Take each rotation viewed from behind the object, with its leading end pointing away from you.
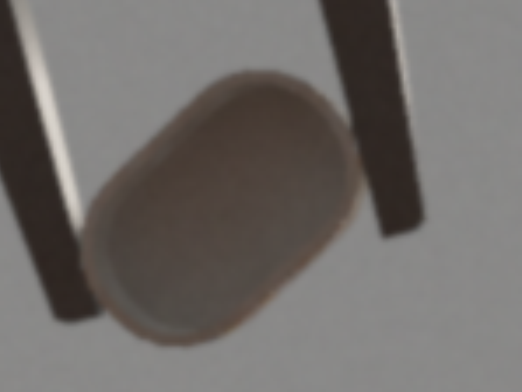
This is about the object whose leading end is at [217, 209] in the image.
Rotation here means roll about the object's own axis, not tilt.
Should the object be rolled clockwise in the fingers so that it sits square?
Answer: no
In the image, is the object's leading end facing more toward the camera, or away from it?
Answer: toward
